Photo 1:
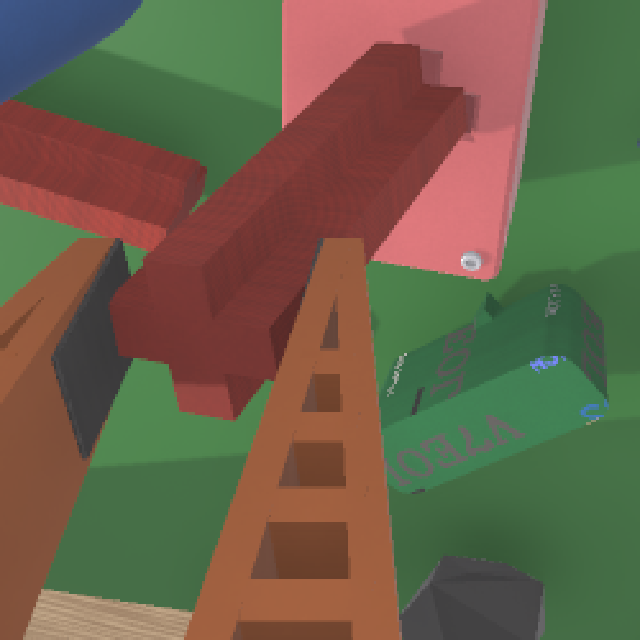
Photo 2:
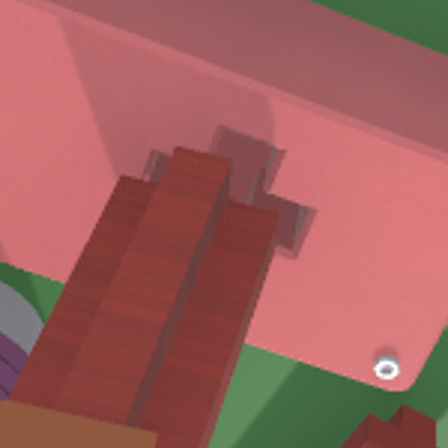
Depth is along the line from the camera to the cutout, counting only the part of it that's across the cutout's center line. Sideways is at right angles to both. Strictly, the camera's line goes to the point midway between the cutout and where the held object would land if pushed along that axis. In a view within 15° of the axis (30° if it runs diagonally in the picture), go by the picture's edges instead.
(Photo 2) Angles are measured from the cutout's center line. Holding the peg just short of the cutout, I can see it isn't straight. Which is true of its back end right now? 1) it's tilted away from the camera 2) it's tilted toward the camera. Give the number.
1

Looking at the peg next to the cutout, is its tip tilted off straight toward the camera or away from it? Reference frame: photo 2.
Its tip is tilted off toward the camera.

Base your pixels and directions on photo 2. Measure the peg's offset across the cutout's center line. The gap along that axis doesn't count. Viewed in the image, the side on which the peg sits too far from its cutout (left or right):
Left

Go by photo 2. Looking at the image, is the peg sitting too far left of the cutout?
Yes

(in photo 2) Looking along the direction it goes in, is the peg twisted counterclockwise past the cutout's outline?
Yes.

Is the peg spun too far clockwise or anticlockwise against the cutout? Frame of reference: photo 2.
anticlockwise

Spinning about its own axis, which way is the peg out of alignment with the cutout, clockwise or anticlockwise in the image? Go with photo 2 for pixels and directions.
It's out anticlockwise.

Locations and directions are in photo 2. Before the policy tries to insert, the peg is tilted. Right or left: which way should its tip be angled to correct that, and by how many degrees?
Left, 4 degrees

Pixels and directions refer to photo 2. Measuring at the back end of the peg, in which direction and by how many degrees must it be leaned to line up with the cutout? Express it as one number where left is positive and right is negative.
-4°

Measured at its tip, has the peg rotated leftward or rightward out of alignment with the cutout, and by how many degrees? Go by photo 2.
Rightward, 4°

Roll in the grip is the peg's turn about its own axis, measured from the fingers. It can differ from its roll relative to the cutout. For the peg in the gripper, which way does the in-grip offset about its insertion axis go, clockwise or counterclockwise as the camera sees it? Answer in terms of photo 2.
counterclockwise

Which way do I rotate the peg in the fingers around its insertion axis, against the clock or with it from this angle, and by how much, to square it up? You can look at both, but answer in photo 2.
With the clock, 3°
